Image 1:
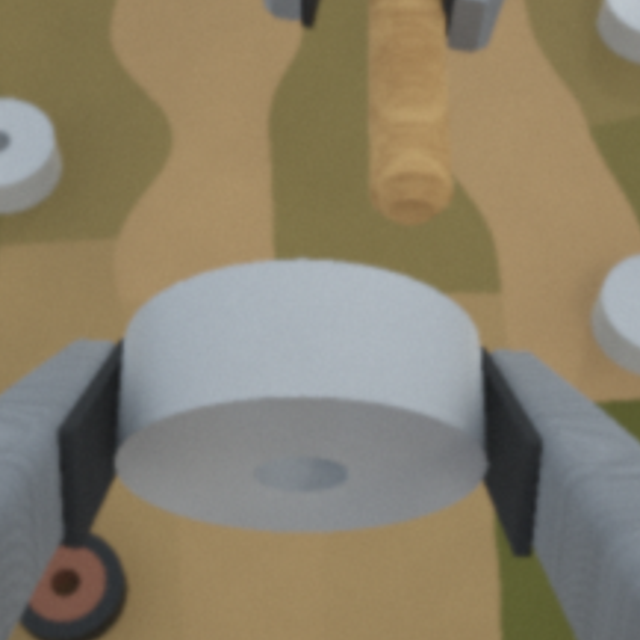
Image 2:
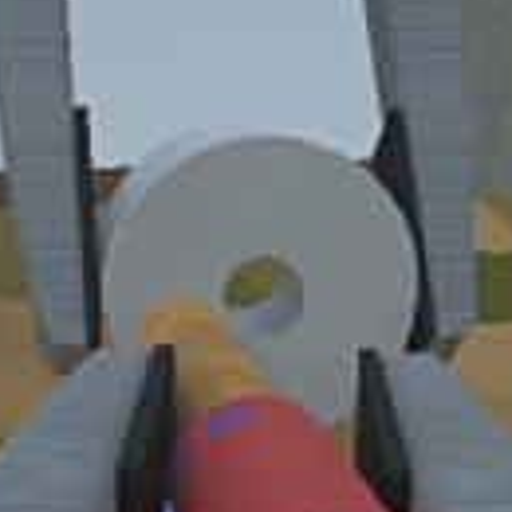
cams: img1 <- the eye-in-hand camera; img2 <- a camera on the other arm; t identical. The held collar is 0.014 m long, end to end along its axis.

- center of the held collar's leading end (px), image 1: (302, 354)
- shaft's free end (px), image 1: (411, 212)
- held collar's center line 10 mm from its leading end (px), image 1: (302, 442)
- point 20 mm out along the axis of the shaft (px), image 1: (415, 377)
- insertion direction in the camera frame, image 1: [0.01, -0.94, 0.35]
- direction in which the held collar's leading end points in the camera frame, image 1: [0.00, -0.92, 0.39]
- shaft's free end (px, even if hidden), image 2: (179, 336)
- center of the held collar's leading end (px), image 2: (263, 297)
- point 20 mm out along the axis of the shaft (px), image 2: (157, 295)
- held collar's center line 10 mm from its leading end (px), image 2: (248, 277)
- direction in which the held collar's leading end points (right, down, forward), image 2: [0.19, 0.36, -0.91]
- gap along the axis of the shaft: 17.6 mm
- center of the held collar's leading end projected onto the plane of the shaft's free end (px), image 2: (294, 333)
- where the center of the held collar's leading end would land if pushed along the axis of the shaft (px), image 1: (304, 209)
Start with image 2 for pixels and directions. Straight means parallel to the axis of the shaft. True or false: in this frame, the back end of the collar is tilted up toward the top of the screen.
True
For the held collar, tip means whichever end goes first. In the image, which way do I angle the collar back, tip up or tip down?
Tip up
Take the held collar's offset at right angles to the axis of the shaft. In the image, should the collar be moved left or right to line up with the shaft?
Left
